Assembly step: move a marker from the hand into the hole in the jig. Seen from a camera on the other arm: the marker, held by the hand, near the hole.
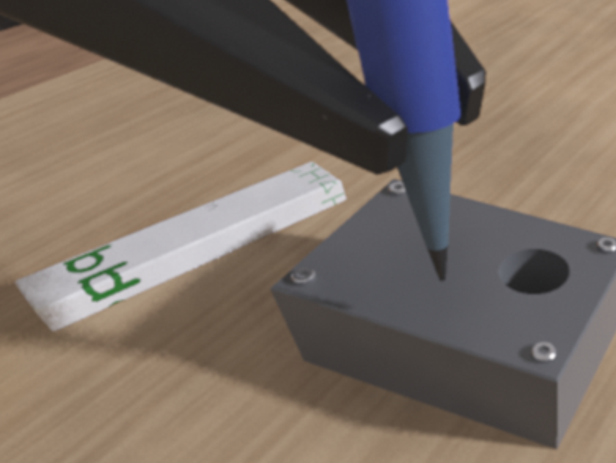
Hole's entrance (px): (534, 270)
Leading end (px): (442, 279)
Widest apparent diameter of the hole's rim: 71 px
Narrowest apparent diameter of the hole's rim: 46 px
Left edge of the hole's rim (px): (498, 273)
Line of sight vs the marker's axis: 55°
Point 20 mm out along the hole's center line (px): (532, 197)
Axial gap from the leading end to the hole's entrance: 11.4 mm
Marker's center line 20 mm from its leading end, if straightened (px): (426, 193)
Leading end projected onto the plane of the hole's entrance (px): (449, 319)
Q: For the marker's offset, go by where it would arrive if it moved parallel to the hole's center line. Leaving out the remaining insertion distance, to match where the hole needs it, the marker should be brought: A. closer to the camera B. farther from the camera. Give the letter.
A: B
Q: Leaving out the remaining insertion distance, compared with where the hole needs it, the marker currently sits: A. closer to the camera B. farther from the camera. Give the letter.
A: A
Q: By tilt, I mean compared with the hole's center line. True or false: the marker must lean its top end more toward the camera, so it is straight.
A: True
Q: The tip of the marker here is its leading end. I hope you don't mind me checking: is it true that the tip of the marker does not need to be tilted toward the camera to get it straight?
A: Yes
